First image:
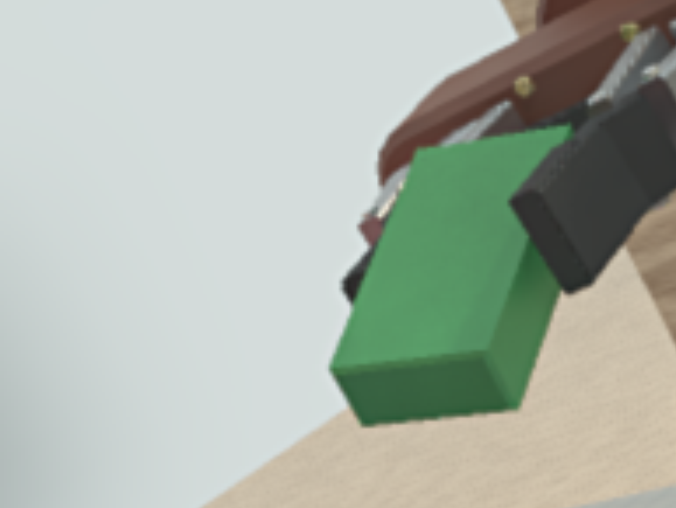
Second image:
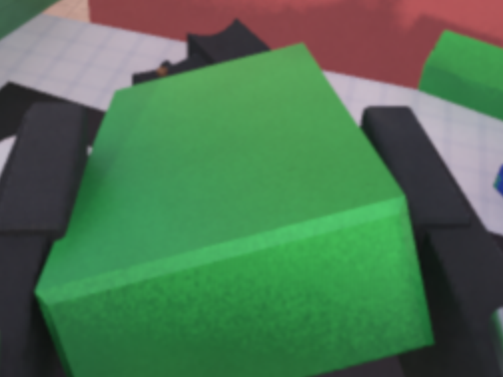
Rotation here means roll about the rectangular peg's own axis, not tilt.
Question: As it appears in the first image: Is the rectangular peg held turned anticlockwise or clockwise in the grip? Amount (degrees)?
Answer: Clockwise, 16.3°
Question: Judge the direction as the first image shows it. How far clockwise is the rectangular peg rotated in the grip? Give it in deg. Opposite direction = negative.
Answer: +16.3
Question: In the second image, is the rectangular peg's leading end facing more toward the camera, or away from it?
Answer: Away
